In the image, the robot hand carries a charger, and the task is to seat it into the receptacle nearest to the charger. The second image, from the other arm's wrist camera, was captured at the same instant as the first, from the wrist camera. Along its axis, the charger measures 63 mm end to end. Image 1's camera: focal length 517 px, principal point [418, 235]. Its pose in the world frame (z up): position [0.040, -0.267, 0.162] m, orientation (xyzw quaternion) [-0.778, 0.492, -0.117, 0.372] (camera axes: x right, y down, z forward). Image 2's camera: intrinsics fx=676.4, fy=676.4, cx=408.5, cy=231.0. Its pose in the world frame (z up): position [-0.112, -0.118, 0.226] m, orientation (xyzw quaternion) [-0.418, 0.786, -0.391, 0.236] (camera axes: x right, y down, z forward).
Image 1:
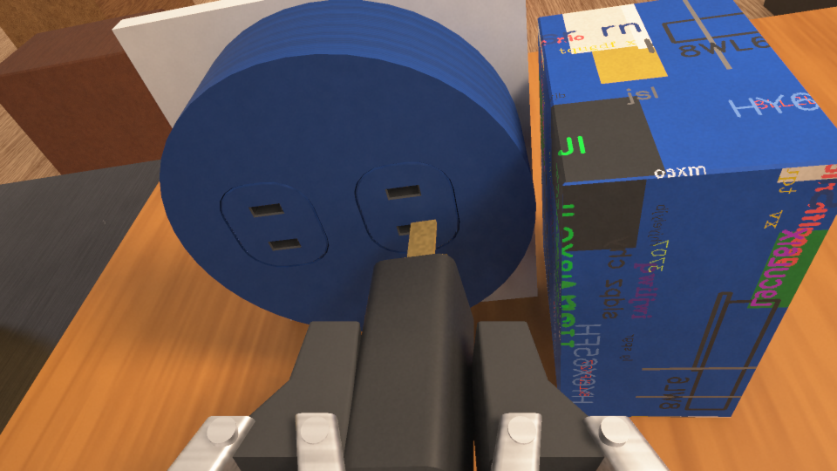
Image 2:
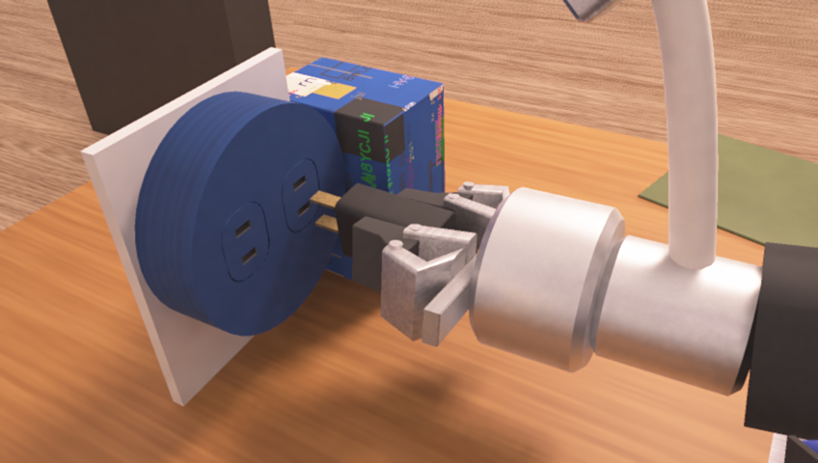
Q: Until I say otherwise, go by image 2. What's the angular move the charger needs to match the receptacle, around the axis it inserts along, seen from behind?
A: 4 degrees clockwise
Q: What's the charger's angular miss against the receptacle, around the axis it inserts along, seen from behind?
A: 4 degrees counterclockwise
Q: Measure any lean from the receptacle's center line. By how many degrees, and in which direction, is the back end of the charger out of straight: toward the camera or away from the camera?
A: 2°, toward the camera
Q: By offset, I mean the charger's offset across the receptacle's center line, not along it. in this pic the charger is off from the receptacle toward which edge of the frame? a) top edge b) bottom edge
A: b
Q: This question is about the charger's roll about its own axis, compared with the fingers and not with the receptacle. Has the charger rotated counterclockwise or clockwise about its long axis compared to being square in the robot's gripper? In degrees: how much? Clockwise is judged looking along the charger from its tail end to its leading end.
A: 15° counterclockwise
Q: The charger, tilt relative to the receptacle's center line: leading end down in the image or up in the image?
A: up
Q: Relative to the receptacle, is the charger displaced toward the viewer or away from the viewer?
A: Away from the viewer
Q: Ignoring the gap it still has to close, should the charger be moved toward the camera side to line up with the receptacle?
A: Yes
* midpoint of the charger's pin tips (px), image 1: [430, 239]
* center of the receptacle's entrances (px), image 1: [408, 211]
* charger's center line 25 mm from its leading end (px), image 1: [423, 320]
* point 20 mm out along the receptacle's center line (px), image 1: [405, 271]
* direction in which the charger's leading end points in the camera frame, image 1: [0.07, -0.72, 0.69]
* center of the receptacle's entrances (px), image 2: [302, 196]
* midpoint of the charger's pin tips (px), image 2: [316, 207]
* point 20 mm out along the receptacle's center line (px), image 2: [342, 207]
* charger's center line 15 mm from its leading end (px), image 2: [345, 217]
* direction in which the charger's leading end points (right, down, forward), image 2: [-0.85, -0.28, 0.45]
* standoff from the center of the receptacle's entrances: 3.2 mm
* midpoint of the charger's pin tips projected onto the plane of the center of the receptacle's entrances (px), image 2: [310, 206]
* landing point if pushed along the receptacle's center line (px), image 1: [430, 230]
